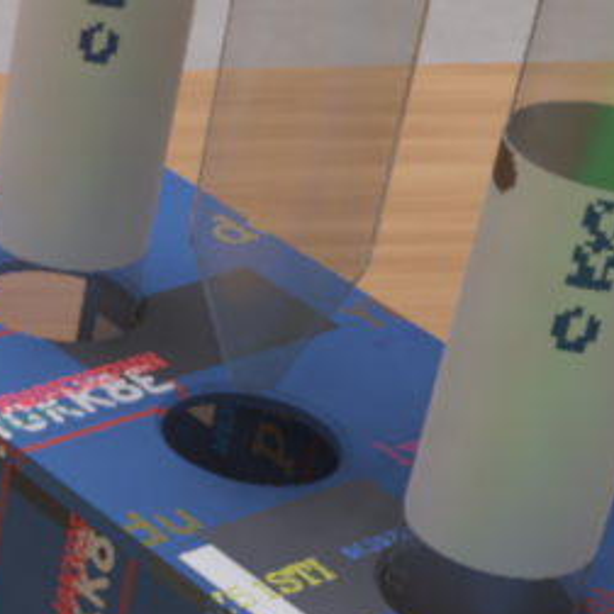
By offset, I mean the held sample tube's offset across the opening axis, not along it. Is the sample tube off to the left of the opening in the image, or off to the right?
It's off to the left.
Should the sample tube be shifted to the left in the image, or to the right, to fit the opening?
It should be shifted to the right.
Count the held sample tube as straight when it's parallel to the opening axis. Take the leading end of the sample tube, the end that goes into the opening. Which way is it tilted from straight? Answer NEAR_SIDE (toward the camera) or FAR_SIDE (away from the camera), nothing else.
FAR_SIDE
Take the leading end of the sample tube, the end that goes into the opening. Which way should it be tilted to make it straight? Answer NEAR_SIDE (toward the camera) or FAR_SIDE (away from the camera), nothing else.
NEAR_SIDE
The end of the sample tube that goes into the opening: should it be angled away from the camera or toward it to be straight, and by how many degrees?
Toward the camera, 2°
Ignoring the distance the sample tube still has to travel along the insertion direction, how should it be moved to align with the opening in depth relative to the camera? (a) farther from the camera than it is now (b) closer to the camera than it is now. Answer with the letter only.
a
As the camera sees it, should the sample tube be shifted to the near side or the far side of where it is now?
the far side
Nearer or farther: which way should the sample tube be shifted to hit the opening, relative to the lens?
Farther
